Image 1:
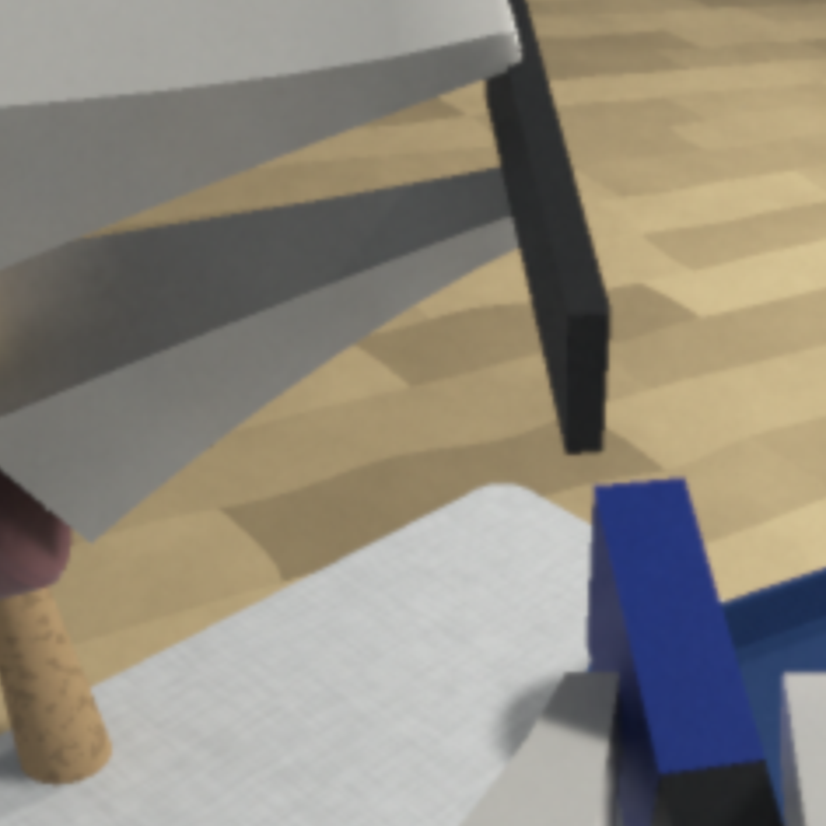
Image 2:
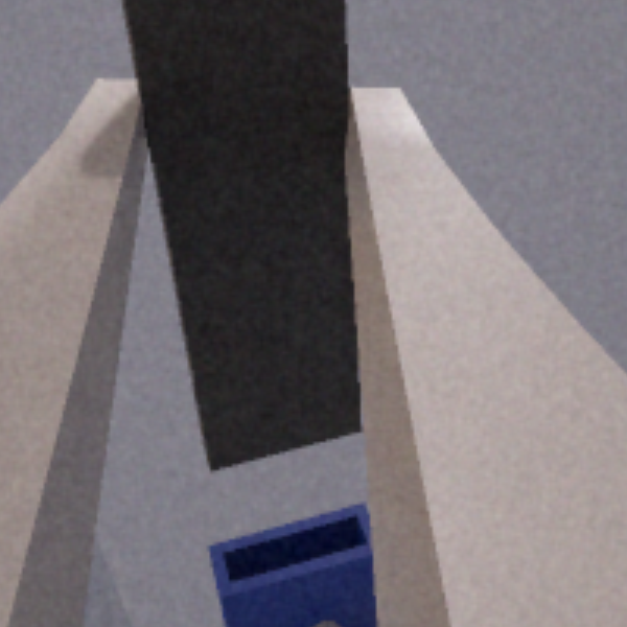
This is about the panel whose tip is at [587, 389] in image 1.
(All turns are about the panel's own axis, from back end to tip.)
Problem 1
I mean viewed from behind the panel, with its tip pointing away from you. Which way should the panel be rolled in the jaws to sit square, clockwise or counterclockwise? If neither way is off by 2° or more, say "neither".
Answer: Clockwise

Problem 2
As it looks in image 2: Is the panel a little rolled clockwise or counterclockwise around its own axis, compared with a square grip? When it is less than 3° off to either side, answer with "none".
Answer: Counterclockwise

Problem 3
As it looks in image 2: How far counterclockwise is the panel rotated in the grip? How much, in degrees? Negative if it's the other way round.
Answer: 16
